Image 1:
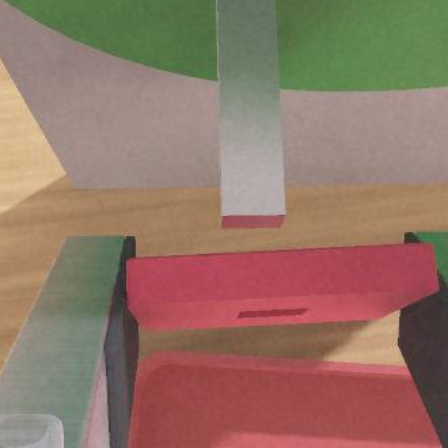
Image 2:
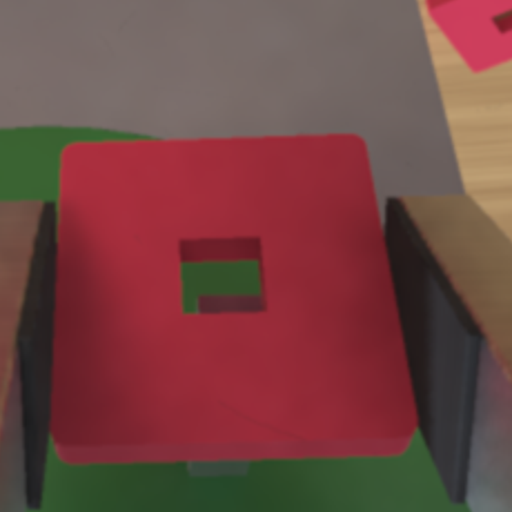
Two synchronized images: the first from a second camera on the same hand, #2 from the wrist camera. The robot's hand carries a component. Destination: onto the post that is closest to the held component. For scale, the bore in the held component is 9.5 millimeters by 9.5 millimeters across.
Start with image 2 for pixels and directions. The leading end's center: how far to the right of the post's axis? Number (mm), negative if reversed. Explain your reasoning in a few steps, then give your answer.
Leading end at x=221, y=297, post at x=235, y=328
Gap along the axis ≈ 7.3 mm
Pushed straight on, it lands at x=217, y=323
Its miss has a component of 18.6 px to the left
Scale that way ≈ 8.15 px/mm
Offset = 18.6 / 8.15 = 2.3 mm
Answer: -2.3

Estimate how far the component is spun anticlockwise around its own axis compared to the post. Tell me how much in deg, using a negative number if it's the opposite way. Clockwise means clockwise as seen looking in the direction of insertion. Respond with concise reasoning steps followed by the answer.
Across its leading end, its midline runs from x=61, y=302 to x=382, y=292
Matched to the post, that would run from x=61, y=302 to x=382, y=292
So it's rolled about 0°
Answer: 0

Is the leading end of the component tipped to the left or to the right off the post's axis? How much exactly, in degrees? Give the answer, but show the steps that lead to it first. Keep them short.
Leading end at x=221, y=297
10 mm back along its center line: x=223, y=256
If it were straight, that would be at x=226, y=257
The difference has a component of 3.6 px to the left
At about 9.08 px/mm, that's 3.6 / 9.08 = 0.4 mm
Its tail end leans asin(0.4 / 10) = 2° that way, so its leading end points to the right
Answer: right, 2 degrees
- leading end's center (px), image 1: x=268, y=272
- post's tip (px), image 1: x=252, y=222
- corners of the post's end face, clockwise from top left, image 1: x=222, y=215, x=285, y=214, x=280, y=228, x=220, y=228
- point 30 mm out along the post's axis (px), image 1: x=259, y=442
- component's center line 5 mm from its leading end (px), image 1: x=271, y=308
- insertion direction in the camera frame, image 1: [-0.01, -0.95, 0.32]
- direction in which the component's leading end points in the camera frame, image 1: [-0.05, -0.95, 0.31]
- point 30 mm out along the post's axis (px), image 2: x=256, y=202
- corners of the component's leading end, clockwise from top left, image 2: x=66, y=168, x=358, y=158, x=411, y=456, x=55, y=465
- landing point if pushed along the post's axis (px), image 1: x=266, y=222
